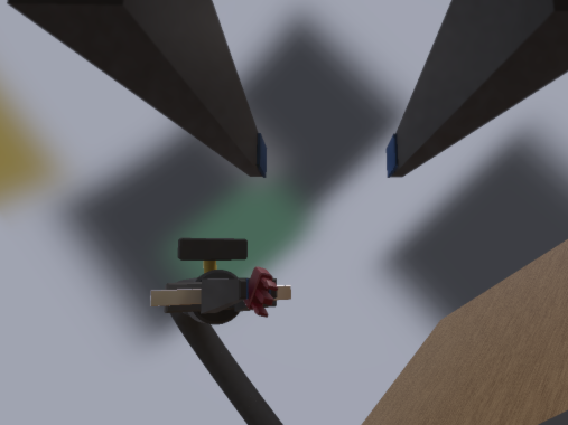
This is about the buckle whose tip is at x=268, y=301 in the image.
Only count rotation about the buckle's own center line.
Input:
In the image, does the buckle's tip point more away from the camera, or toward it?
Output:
toward

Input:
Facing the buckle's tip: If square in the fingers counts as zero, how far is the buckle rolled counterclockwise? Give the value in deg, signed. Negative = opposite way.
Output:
-16

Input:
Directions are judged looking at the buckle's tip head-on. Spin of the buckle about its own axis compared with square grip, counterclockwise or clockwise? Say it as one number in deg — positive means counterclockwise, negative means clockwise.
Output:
-16
